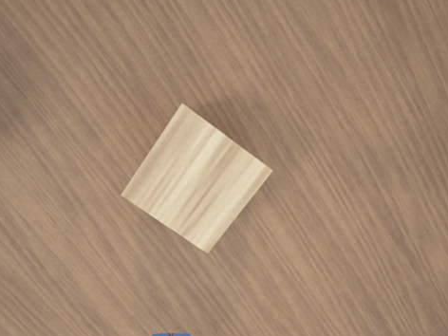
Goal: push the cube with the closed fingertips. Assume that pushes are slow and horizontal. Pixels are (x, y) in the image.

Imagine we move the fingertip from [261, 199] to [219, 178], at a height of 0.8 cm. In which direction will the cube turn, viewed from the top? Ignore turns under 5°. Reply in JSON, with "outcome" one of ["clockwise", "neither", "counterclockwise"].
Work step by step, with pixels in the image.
In the image, it goes mostly left.
The center of mass is at [196, 174]. Projected to the push's height, it's at [196, 169].
The push's line passes through the center of mass.
Pushing left, through the center of mass, slides it with almost no turn.
Answer: {"outcome": "neither"}
